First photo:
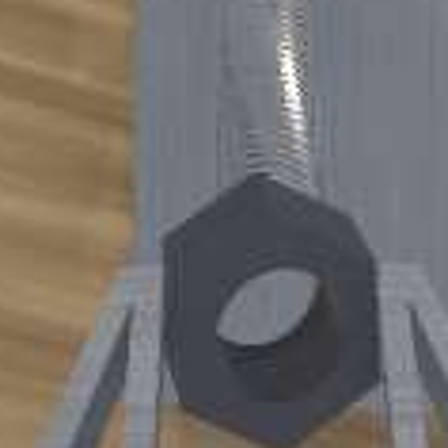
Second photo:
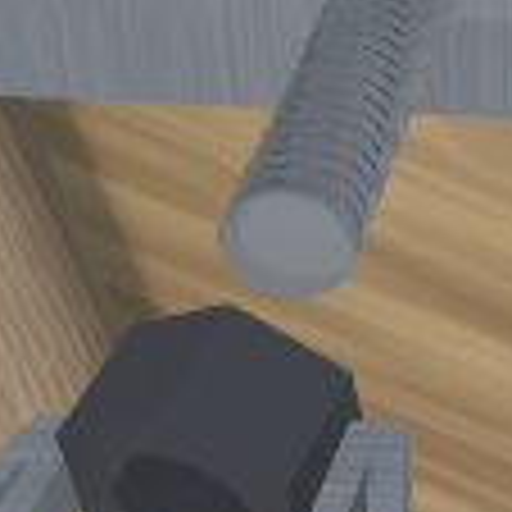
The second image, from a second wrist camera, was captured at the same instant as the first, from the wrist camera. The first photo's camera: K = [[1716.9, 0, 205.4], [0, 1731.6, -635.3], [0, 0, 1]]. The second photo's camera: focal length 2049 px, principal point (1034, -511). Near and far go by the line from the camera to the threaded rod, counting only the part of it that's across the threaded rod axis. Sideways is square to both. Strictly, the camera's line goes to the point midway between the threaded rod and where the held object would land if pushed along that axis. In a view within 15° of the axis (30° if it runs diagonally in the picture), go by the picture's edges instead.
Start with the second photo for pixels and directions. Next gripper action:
Swing the grasped hex nut's rear end 9 degrees to the right and 12 degrees nearer to the camera, pivoting on its leading end. Shift the grasped hex nut 2 mm to the left and 2 mm nearer to the camera. Then guide it straight on.
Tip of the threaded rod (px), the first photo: (268, 229)
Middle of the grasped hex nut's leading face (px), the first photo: (256, 281)
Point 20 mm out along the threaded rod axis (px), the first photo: (270, 389)
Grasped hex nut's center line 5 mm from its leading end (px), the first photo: (270, 313)
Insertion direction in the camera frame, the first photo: [0.03, -0.12, 0.99]
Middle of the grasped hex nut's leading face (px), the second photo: (255, 389)
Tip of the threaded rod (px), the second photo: (285, 250)
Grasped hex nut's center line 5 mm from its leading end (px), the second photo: (213, 457)
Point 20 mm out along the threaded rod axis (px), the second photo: (181, 491)
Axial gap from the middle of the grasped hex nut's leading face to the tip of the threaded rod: 10 mm
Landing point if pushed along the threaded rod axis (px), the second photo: (303, 273)
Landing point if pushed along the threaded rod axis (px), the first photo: (256, 206)
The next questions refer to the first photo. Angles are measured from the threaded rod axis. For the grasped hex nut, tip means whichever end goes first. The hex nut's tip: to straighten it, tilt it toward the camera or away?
Toward, by 8°.
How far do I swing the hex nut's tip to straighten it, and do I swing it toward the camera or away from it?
8°, toward the camera
